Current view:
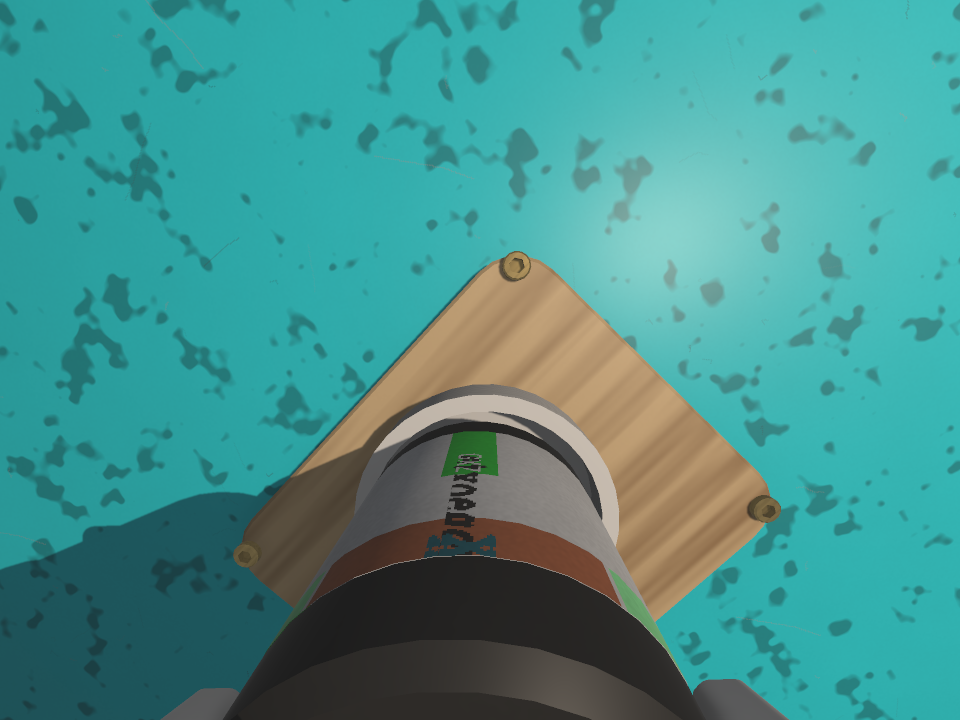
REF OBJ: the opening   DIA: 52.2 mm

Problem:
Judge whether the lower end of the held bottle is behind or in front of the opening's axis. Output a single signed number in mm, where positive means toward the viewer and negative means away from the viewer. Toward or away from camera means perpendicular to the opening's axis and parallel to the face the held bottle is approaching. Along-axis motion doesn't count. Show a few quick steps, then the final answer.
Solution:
Leading end at (479, 524), opening at (485, 523)
Gap along the axis ≈ 0.3 mm
Pushed straight in, it lands at (479, 523)
Its miss has a component of 0.2 px toward the viewer
Scale that way ≈ 4.12 px/mm
Offset = 0.2 / 4.12 = 0.0 mm
=> 0.0
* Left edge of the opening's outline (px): (370, 520)
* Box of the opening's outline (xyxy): [371, 412, 601, 625]
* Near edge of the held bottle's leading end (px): (481, 427)
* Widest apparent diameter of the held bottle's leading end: 200 px
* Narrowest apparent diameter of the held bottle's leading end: 184 px
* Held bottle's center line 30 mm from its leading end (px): (473, 644)
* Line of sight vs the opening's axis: 32°
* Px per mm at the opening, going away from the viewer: 4.1
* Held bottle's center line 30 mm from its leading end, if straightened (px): (474, 644)
